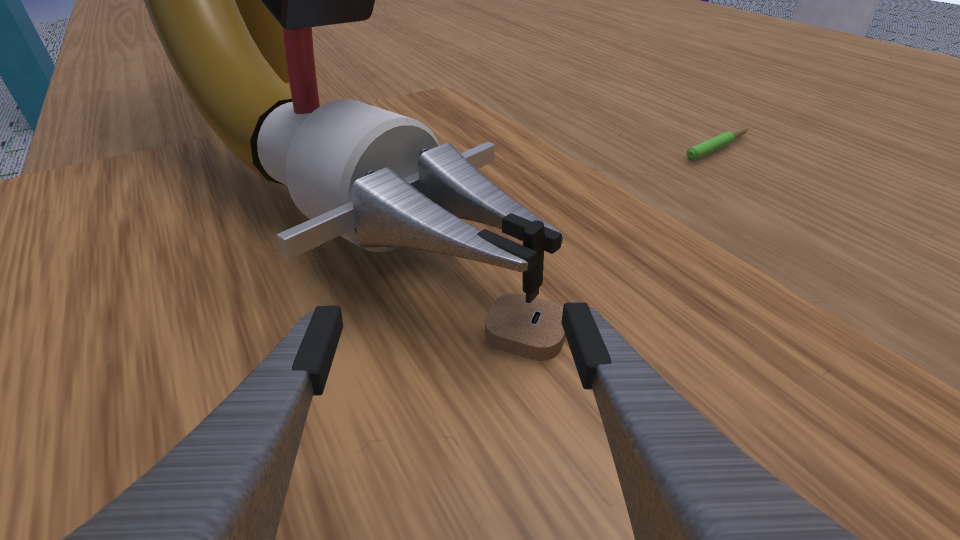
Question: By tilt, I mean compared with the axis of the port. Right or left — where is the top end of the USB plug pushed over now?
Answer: It is pushed over to the left.
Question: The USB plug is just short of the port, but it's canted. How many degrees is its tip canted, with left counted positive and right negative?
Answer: -2°
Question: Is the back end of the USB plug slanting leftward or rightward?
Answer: It slants leftward.
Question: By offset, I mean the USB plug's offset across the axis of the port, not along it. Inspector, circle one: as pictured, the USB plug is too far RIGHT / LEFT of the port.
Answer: Left
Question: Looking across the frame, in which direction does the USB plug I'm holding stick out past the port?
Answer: To the left.
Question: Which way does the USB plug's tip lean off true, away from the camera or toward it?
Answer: Away
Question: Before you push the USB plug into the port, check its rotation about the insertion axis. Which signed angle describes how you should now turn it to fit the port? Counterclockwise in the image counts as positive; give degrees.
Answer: +18°
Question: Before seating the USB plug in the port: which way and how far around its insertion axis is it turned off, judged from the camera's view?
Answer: clockwise 18°
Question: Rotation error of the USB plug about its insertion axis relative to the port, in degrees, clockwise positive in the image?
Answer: +18
